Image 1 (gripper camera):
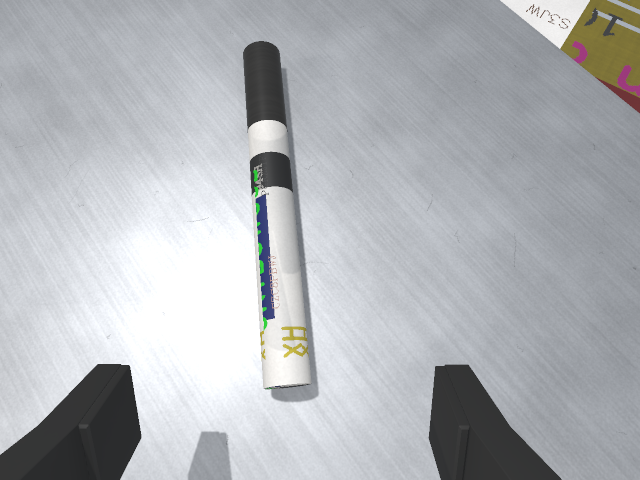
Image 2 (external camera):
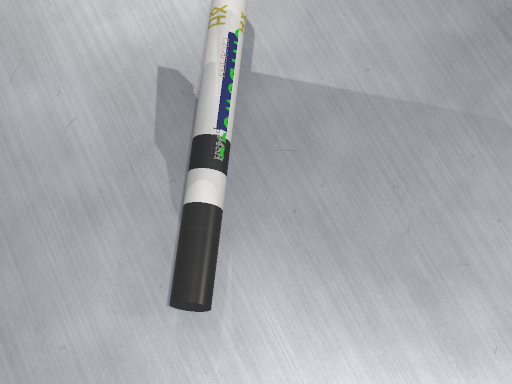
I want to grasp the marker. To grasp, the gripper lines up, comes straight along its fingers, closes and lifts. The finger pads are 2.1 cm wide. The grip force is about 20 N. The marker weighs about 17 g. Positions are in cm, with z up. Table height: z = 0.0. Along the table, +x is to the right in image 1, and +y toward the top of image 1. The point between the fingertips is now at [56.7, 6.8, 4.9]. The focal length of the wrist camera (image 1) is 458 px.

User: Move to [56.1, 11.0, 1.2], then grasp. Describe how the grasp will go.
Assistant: It's held firmly, and lifts cleanly.

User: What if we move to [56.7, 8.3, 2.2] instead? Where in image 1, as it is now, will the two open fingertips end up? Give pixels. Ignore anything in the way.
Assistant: [177, 351] and [407, 351]
